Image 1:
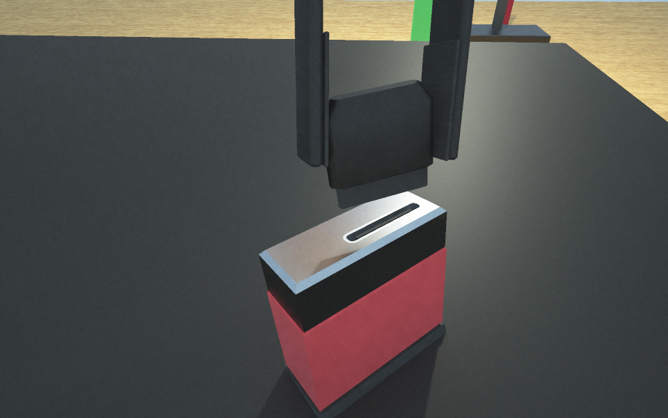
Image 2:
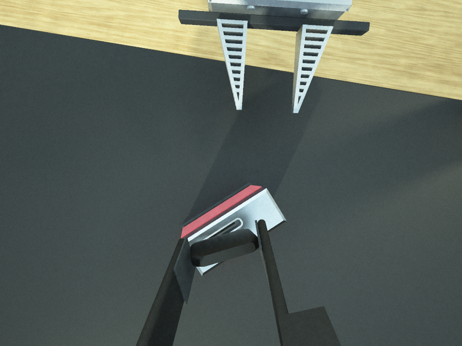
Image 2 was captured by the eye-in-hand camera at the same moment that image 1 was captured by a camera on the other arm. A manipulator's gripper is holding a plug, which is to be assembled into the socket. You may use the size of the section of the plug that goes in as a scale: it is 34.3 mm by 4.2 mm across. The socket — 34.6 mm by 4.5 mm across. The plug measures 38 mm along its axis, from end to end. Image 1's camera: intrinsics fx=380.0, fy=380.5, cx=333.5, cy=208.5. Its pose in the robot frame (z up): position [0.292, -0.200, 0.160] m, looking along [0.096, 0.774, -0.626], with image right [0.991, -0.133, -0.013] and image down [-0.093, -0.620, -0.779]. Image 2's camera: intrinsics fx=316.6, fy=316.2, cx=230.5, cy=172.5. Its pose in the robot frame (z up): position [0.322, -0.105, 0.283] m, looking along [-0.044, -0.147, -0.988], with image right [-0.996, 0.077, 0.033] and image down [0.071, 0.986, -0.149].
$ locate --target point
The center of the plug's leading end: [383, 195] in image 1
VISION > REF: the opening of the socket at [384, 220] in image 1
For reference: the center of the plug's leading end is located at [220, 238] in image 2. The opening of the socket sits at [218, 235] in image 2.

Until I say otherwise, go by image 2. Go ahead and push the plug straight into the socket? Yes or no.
No. Twist the plug 17 deg counterclockwise, as seen from its tail end. Then guide it straight in.
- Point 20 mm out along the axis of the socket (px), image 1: [382, 173]
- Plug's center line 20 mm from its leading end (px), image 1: [379, 142]
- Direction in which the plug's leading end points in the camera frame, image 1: [0.13, 0.86, 0.49]
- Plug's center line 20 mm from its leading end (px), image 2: [223, 246]
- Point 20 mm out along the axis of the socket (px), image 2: [221, 241]
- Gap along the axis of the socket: 11.2 mm
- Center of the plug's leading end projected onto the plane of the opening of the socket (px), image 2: [218, 235]
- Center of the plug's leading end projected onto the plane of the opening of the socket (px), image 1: [384, 221]
